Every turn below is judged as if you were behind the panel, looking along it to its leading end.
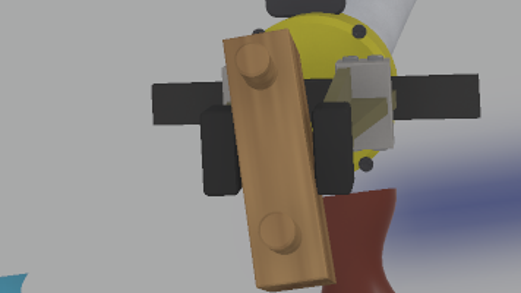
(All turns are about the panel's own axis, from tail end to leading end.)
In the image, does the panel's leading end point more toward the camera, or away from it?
Toward
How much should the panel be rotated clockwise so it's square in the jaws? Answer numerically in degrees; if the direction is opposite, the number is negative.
-8
